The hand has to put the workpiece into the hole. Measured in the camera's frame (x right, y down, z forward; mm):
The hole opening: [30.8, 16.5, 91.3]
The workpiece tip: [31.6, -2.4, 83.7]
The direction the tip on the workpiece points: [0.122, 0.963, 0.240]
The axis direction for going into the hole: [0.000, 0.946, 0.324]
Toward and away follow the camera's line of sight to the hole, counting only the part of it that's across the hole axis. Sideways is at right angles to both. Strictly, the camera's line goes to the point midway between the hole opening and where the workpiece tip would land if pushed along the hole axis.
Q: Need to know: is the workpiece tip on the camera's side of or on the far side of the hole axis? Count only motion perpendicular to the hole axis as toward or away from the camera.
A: Camera's side

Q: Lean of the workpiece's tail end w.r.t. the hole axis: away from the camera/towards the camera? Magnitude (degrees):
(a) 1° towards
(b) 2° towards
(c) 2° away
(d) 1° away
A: c

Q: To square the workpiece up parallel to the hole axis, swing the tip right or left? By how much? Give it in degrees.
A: 8° left

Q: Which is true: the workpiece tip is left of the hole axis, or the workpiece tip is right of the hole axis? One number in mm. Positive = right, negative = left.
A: 1
